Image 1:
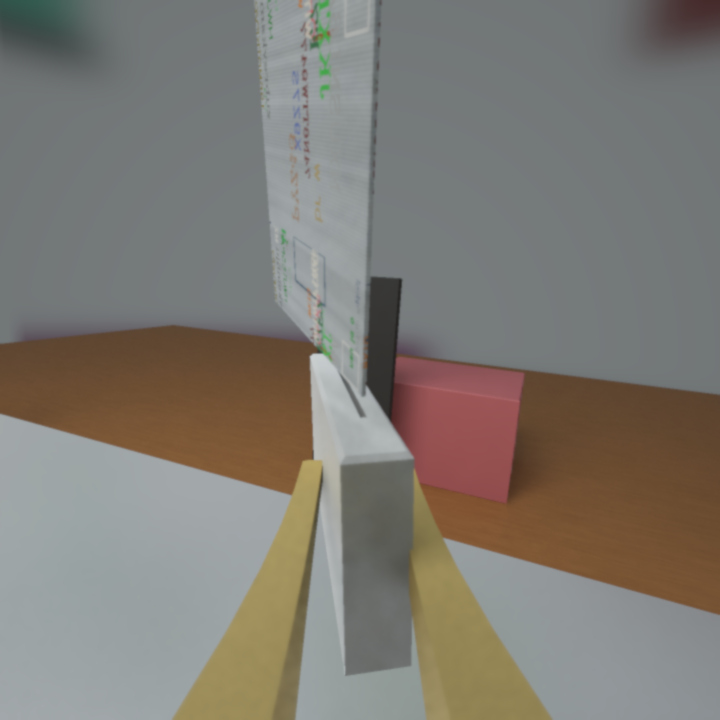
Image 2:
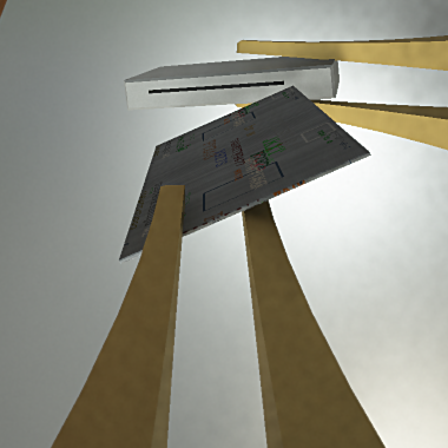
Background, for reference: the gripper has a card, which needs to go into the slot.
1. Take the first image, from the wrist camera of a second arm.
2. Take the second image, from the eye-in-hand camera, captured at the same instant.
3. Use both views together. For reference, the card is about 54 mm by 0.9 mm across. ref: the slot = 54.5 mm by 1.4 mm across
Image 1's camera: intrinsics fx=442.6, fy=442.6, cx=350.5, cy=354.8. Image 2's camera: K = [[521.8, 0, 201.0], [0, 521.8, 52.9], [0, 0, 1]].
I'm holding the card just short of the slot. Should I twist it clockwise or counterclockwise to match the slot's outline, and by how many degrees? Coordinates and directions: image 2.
Clockwise, 18 degrees.

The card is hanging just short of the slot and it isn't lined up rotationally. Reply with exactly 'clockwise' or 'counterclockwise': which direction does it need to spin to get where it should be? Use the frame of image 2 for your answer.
clockwise

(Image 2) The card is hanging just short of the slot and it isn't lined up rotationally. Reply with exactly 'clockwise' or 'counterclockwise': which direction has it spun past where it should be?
counterclockwise

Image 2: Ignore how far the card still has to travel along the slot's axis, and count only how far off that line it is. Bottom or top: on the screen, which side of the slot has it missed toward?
bottom

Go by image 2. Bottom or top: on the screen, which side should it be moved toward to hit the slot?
top

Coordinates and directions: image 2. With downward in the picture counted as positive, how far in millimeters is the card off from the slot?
+8.1 mm

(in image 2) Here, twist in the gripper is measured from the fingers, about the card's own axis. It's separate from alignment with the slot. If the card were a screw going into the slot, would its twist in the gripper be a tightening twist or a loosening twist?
It would be a loosening twist of 23 degrees.

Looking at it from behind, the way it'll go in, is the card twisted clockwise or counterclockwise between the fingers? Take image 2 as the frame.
counterclockwise

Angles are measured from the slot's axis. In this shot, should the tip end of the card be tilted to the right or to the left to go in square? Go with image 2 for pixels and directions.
It should be tilted to the right.

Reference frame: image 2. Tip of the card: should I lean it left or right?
Right.

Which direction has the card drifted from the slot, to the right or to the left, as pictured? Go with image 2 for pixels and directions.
It has drifted to the right.

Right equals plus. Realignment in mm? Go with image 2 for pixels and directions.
-7.7 mm
